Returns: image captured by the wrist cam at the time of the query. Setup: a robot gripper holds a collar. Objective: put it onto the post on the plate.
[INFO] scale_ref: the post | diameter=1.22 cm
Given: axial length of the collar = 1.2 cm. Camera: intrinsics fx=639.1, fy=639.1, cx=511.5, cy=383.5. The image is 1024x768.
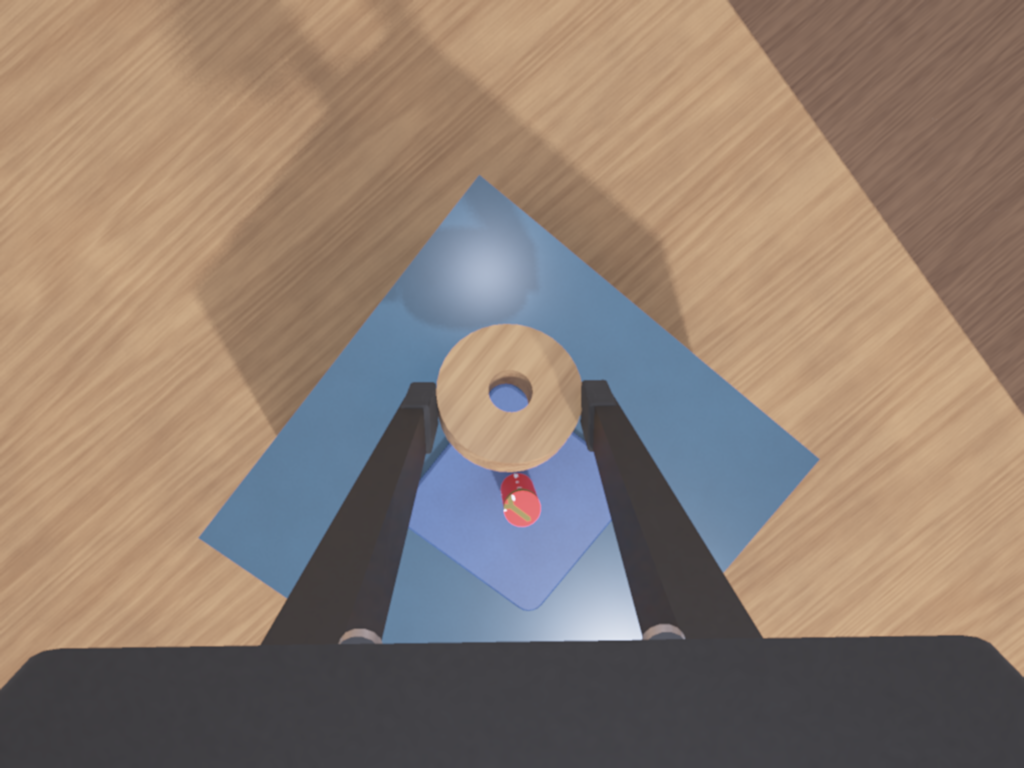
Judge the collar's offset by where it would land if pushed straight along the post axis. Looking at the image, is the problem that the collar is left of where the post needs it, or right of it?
It's left of it.

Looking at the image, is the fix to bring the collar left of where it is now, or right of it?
The fix is to bring it right.

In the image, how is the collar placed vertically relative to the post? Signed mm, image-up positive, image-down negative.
+37.6 mm

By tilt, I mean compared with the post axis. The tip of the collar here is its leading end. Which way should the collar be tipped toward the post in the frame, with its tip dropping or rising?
rising

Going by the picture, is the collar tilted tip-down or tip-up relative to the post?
tip-down

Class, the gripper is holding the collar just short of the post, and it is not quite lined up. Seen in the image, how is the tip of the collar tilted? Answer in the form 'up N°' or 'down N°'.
down 28°

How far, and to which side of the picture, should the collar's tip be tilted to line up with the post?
2° to the right
